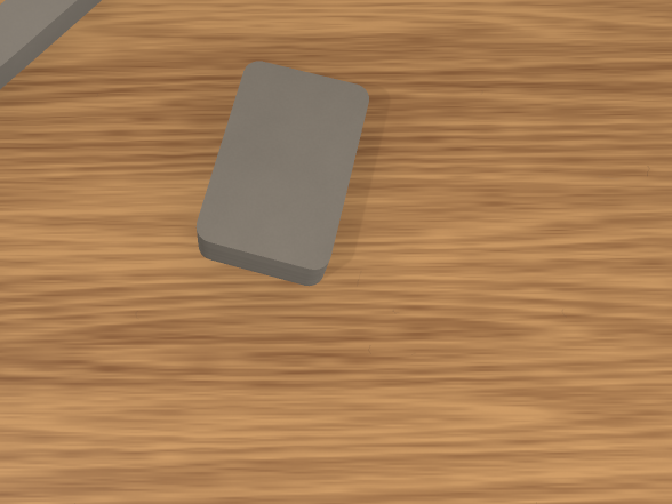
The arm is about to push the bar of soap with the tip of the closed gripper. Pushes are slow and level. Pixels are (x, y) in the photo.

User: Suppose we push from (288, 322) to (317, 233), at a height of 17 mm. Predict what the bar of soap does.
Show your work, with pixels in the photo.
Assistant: In the photo, it goes mostly up.
The center of mass is at (283, 171). Projected to the push's height, it's at (284, 165).
The push's line passes right of the center of mass.
Pushing up, right of the center of mass, turns it counterclockwise.
Answer: It slides, and turns counterclockwise by about 15° (seen from above).
